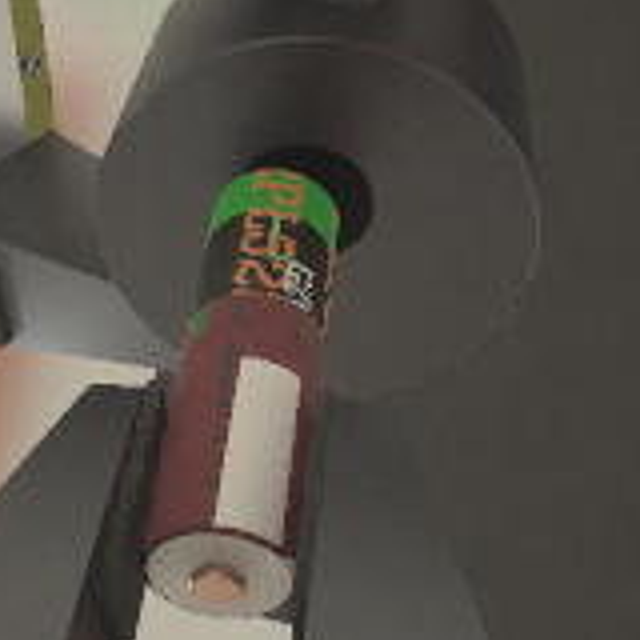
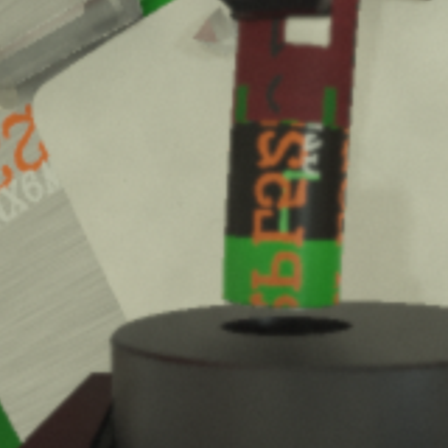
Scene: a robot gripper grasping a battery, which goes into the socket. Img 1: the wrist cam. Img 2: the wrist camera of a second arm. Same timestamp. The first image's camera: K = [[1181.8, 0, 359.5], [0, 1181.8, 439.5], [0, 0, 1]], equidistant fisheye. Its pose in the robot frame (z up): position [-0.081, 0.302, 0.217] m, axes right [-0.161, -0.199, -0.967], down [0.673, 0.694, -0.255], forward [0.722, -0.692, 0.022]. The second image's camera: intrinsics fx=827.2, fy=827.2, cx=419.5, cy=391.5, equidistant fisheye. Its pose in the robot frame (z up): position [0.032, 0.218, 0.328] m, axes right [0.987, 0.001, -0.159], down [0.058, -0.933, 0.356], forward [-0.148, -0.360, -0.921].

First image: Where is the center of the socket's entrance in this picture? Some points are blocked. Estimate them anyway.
[304, 203]
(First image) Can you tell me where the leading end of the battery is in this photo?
[276, 217]
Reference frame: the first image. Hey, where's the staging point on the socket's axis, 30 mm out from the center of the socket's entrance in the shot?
[276, 378]
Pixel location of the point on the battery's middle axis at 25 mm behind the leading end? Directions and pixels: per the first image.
[251, 371]
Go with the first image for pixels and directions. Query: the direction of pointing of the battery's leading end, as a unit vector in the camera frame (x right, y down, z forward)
[0.05, -0.75, 0.65]
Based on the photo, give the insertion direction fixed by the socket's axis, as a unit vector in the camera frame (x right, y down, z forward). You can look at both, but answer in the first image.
[0.06, -0.72, 0.69]
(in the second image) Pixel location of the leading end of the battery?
[280, 302]
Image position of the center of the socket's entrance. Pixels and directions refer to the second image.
[286, 325]
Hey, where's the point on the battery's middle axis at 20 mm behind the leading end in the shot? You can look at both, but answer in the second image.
[289, 136]
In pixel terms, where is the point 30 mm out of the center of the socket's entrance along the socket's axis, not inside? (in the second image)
[289, 83]
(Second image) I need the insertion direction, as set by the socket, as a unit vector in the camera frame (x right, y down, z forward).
[-0.02, 0.97, 0.22]
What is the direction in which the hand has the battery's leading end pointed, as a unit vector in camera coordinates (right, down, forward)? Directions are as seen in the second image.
[-0.07, 0.97, 0.22]
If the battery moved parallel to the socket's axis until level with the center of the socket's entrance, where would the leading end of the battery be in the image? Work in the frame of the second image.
[280, 328]
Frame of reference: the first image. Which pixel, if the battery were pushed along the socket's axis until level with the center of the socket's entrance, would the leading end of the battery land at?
[279, 201]
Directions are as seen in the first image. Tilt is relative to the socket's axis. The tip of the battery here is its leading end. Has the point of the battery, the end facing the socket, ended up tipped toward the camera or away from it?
Toward the camera
